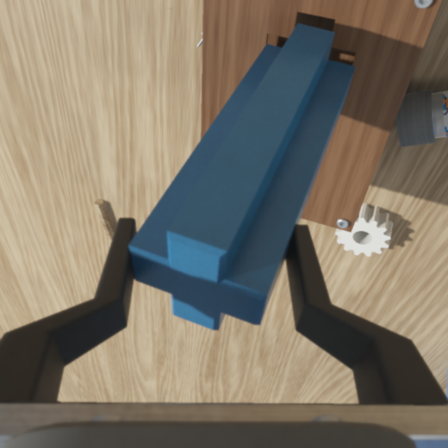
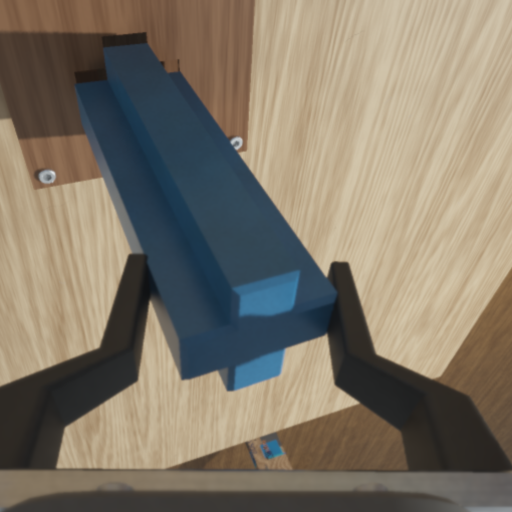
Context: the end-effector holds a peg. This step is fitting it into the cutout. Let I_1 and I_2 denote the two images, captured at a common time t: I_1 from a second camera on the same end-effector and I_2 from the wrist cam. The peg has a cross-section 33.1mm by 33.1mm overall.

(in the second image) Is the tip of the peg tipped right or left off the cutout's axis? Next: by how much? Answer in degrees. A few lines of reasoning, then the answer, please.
Tip at (130, 95)
50 mm back along its center line: (178, 184)
If it were straight, that would be at (173, 189)
The difference has a component of 6.3 px right
At about 3.82 px/mm, that's 6.3 / 3.82 = 1.6 mm
Its rear end leans asin(1.6 / 50) = 2° that way, so its tip points left
Answer: left, 2°

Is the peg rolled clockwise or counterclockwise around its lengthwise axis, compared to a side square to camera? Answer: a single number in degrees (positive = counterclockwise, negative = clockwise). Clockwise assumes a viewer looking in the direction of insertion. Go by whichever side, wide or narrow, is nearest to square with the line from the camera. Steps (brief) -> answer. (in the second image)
Across its tip, its midline runs from (81, 102) to (176, 89)
Square to the camera, that would run from (87, 117) to (172, 74)
So it's rolled about 21° clockwise
Answer: -21

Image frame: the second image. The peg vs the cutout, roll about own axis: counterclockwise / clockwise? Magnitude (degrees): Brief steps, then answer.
Across its tip, its midline runs from (81, 102) to (176, 89)
Matched to the cutout, that would run from (81, 103) to (176, 88)
So it's rolled about 1° clockwise
Answer: clockwise, 1°

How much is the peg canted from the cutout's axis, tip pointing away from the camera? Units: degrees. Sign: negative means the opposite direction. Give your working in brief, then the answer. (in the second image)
Tip at (130, 95)
50 mm back along its center line: (178, 184)
If it were straight, that would be at (173, 189)
The difference has a component of 2.8 px toward the camera
At about 2.97 px/mm, that's 2.8 / 2.97 = 0.9 mm
Its rear end leans asin(0.9 / 50) = 1° that way, so its tip points away from the camera
Answer: 1

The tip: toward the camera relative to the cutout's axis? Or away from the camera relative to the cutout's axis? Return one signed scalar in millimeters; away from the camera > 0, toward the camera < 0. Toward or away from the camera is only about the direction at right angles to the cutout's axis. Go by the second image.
-0.7

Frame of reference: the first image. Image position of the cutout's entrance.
(307, 60)

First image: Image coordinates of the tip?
(307, 70)

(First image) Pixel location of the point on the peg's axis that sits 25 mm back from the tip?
(289, 105)

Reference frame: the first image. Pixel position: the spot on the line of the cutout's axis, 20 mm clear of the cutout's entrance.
(294, 85)

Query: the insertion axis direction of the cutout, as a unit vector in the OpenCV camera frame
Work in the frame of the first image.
[0.32, -0.69, 0.65]

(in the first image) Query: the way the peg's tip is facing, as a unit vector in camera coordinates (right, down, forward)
[0.35, -0.70, 0.62]

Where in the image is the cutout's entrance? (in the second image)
(130, 85)

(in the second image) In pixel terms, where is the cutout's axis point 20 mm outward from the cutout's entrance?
(145, 116)

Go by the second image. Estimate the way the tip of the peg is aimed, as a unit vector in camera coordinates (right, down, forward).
[-0.40, -0.67, 0.62]

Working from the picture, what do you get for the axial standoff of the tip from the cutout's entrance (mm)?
6.8 mm

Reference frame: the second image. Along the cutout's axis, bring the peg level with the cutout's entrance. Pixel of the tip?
(125, 85)

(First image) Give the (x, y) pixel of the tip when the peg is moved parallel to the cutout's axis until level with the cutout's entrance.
(311, 62)
